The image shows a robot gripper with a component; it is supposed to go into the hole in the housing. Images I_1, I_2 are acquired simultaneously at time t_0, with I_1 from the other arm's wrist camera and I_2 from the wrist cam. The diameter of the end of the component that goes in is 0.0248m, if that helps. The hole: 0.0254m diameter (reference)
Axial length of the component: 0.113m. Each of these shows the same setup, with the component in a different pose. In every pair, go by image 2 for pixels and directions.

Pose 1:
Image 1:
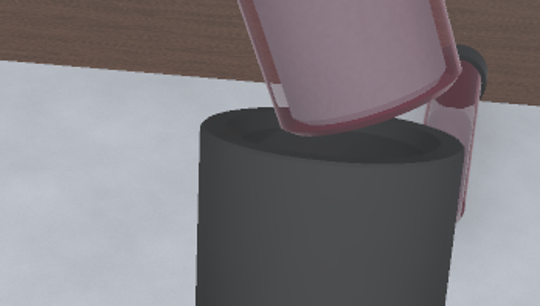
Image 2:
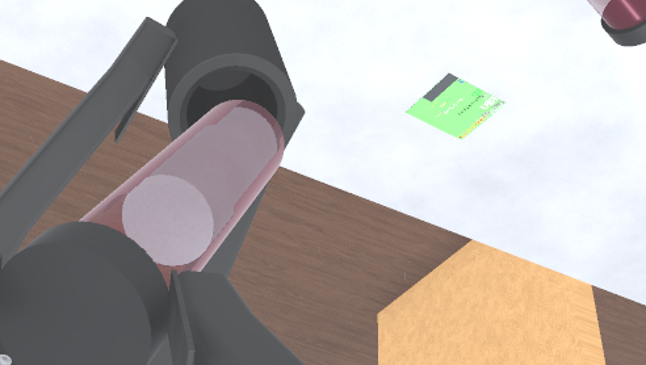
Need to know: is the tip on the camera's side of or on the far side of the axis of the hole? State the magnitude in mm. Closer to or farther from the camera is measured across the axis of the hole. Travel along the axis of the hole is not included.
far side, 6 mm
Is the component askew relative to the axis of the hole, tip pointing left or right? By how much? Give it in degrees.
right, 18°

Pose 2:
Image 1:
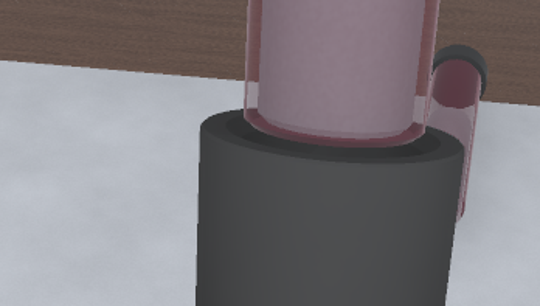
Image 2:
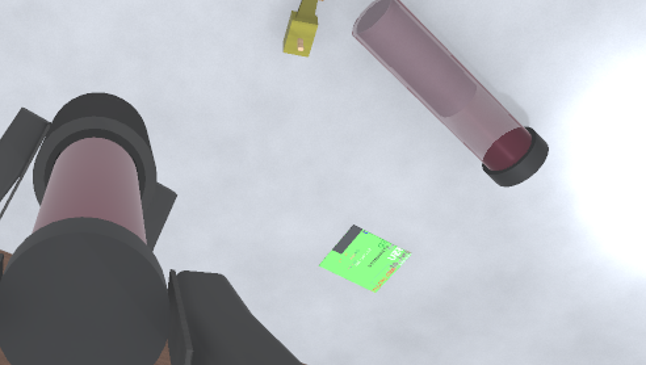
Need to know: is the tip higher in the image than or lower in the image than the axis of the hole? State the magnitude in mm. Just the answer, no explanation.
0 mm
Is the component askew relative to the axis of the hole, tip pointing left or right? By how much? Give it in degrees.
0°

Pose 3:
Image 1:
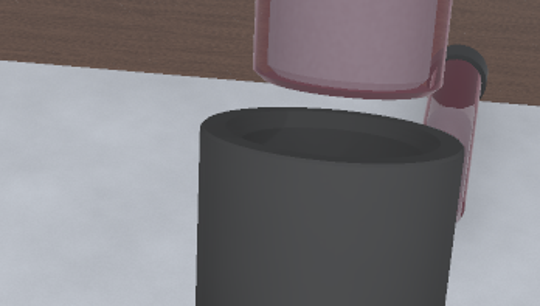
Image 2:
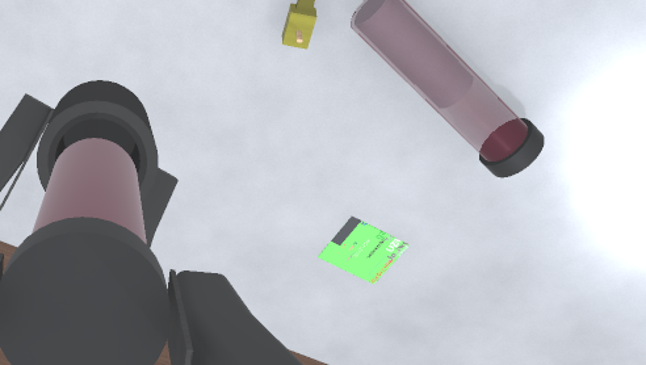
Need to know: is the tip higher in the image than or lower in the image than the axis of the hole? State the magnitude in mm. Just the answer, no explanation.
lower, 4 mm
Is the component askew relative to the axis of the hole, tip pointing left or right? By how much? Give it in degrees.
0°

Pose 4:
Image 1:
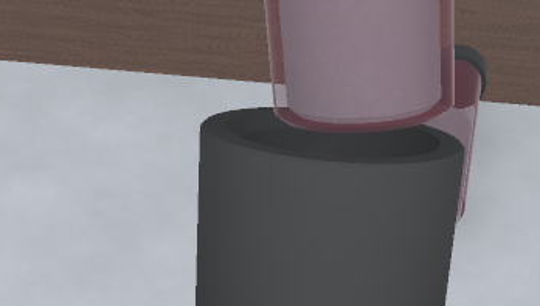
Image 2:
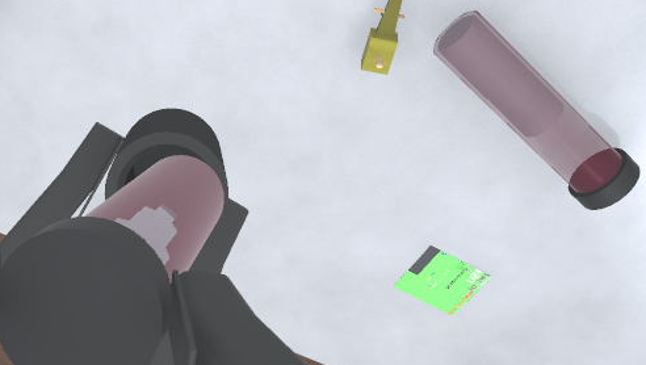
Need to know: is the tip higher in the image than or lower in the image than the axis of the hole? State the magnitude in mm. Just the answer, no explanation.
0 mm
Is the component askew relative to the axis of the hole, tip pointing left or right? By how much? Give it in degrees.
right, 8°

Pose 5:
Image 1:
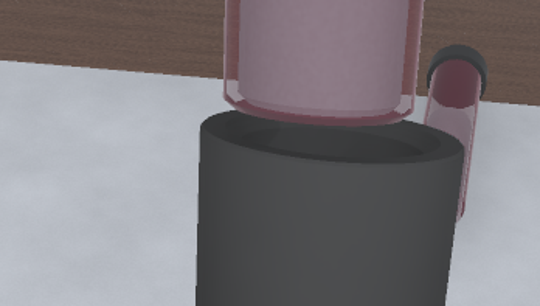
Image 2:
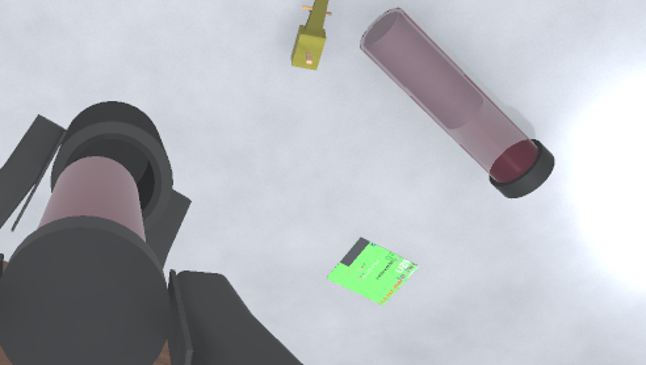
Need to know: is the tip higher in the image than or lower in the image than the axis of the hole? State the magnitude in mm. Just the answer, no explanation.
lower, 4 mm
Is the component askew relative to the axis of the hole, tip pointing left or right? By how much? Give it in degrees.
0°
